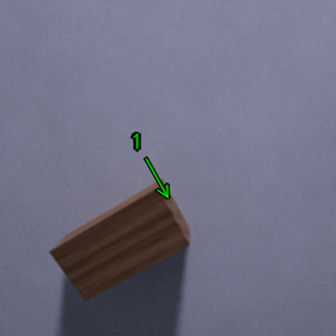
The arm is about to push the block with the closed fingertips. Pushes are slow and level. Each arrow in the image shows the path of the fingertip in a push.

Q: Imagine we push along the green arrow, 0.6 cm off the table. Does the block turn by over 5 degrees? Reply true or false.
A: true
